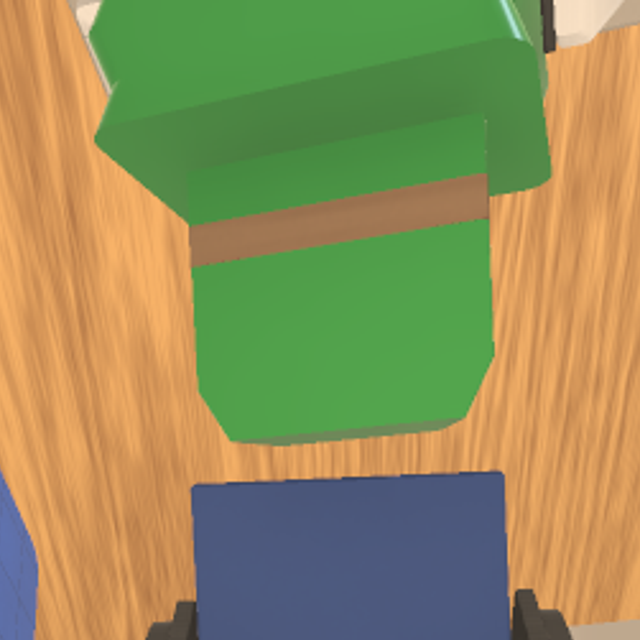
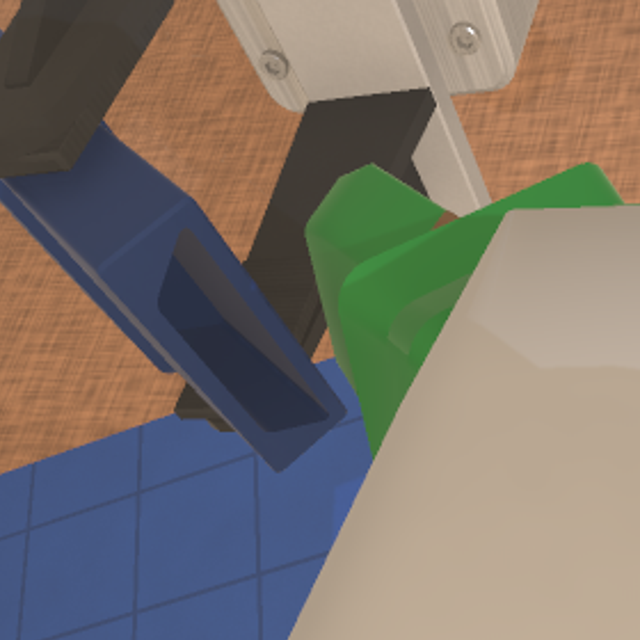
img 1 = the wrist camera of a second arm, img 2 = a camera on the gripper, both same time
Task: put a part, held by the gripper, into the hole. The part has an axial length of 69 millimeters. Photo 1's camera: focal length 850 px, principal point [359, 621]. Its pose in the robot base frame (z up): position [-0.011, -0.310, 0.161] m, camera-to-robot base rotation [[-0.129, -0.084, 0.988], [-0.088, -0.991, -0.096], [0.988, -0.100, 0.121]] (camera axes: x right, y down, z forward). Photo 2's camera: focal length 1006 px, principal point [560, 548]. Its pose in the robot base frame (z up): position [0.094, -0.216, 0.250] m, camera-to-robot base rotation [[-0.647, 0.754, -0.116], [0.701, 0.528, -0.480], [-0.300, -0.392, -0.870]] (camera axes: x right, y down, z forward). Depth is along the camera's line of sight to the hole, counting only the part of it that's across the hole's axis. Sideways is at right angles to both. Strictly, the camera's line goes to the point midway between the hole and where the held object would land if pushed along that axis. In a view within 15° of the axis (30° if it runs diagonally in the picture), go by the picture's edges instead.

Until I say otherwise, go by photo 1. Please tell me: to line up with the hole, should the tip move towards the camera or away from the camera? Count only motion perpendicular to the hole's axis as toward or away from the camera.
Away
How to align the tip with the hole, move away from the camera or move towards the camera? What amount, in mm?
Away, 13 mm
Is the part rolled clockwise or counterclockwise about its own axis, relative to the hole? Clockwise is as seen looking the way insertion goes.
Clockwise
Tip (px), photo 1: [350, 434]
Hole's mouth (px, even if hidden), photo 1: [347, 483]
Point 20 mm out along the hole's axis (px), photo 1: [339, 309]
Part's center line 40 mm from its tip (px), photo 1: [331, 29]
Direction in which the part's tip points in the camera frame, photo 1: [0.05, 1.00, 0.04]
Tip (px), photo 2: [343, 290]
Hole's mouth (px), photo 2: [241, 353]
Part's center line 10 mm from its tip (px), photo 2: [395, 330]
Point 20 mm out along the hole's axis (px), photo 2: [340, 444]
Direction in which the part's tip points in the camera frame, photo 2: [-0.65, -0.55, 0.53]
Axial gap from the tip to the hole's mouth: 3 mm
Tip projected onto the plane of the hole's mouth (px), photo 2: [327, 277]
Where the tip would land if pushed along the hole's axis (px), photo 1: [351, 467]
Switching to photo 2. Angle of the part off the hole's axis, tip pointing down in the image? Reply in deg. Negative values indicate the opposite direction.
0
